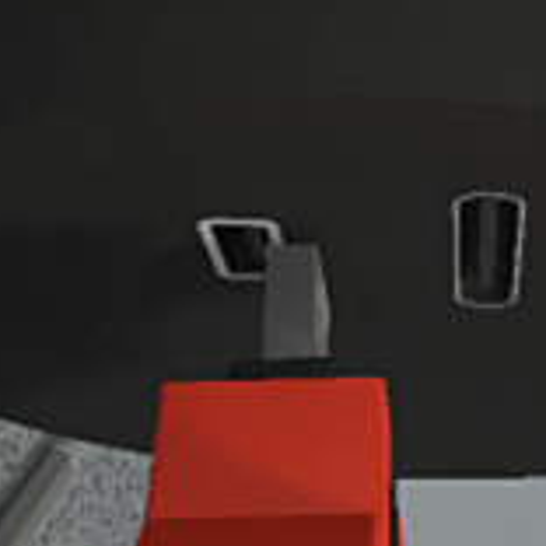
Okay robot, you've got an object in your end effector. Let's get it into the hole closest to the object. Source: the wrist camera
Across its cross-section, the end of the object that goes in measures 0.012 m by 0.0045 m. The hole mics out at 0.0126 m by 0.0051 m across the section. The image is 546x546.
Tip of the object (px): (298, 277)
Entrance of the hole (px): (247, 250)
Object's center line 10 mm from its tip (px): (294, 374)
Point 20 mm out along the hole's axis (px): (230, 462)
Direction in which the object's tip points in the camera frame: [-0.03, -0.86, 0.51]
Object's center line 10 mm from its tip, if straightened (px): (292, 382)
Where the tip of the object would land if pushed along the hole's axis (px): (300, 252)
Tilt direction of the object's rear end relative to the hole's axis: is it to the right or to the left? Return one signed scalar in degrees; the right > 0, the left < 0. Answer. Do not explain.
1
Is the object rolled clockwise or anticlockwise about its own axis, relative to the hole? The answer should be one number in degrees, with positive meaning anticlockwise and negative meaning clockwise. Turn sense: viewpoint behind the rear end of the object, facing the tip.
1
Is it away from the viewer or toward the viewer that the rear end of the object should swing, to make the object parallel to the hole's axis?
Away
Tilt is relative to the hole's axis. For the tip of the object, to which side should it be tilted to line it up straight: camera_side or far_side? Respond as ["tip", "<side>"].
["tip", "camera_side"]
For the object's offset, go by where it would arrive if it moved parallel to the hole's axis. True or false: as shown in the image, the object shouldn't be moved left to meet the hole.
False
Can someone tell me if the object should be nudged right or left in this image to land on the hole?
It should be nudged left.
